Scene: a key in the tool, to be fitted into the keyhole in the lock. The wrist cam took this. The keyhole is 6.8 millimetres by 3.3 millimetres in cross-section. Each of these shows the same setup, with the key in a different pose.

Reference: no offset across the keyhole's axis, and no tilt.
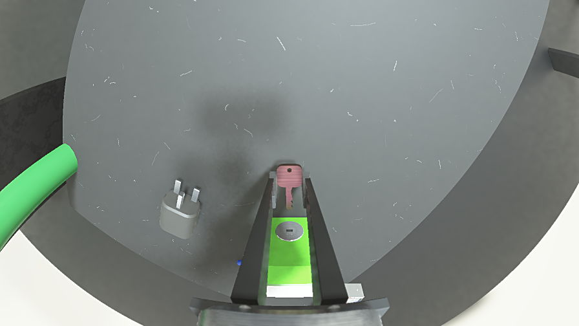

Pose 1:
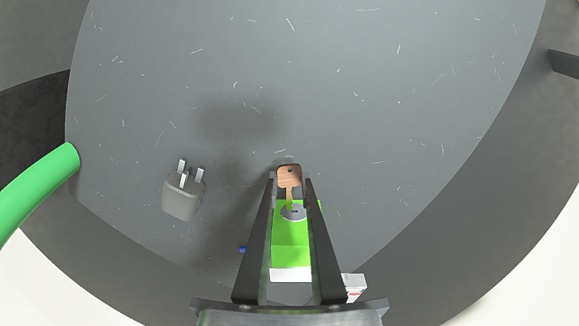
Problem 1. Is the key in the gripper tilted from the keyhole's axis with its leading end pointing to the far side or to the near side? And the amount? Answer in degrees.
0°
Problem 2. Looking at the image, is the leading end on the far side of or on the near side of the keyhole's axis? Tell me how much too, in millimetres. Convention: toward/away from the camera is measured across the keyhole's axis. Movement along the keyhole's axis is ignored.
near side, 9.7 mm
